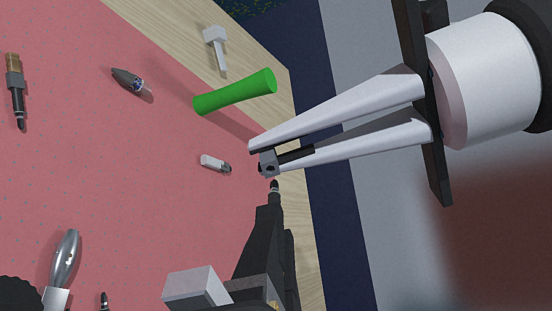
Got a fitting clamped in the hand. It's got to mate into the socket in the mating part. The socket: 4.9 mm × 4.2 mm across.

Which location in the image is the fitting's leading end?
(274, 180)
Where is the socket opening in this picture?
(270, 169)
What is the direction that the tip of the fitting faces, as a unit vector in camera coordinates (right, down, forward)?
[0.00, -0.56, 0.83]
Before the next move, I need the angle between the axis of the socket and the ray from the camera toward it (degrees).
31
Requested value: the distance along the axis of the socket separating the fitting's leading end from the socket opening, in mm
11.5
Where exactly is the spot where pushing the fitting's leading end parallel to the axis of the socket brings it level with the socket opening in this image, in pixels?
(272, 168)
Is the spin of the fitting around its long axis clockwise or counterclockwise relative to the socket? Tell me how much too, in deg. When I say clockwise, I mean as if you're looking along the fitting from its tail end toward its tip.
Hard to tell from this view: probably between 14° clockwise and 19° counterclockwise. I'd look again from closer, or from another side.
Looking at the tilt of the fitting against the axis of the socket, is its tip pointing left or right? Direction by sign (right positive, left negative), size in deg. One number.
6
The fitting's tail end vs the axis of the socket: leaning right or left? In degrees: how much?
6° left
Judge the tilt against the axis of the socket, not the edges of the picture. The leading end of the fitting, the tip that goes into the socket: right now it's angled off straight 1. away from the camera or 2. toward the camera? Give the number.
2
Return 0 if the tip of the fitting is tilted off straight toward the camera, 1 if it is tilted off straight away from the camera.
0
